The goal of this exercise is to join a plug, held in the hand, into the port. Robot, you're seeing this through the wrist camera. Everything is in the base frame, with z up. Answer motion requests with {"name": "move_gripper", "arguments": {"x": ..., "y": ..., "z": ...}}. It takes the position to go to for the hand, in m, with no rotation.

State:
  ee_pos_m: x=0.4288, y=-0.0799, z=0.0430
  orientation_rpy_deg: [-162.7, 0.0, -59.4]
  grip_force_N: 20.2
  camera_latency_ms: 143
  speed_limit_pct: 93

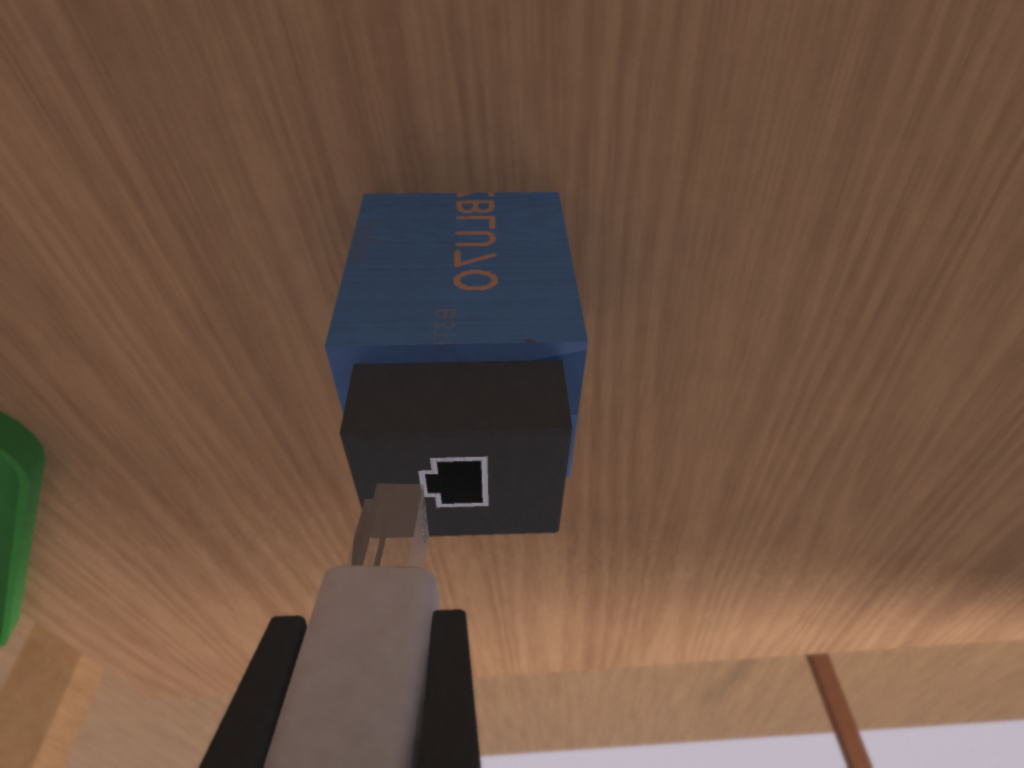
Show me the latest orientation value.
[-162.7, 0.0, -59.4]
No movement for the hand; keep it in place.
{"name": "move_gripper", "arguments": {"x": 0.4288, "y": -0.0799, "z": 0.0430}}
